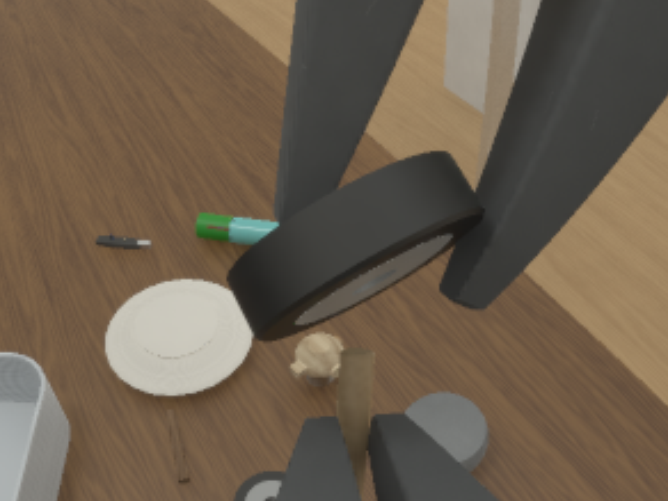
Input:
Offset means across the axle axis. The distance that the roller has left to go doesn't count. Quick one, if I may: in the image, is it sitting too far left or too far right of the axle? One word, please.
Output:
right

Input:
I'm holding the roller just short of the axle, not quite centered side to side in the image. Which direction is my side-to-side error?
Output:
Rightward.

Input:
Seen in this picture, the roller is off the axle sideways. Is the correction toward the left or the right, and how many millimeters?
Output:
Toward the left, 2 mm

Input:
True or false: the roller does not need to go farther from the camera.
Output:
False

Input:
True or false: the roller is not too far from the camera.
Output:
True

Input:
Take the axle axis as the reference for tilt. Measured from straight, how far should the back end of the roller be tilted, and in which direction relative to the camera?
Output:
16°, toward the camera

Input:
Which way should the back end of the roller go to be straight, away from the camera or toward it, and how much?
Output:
Toward the camera, 16 degrees.

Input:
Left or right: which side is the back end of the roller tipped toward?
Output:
Left
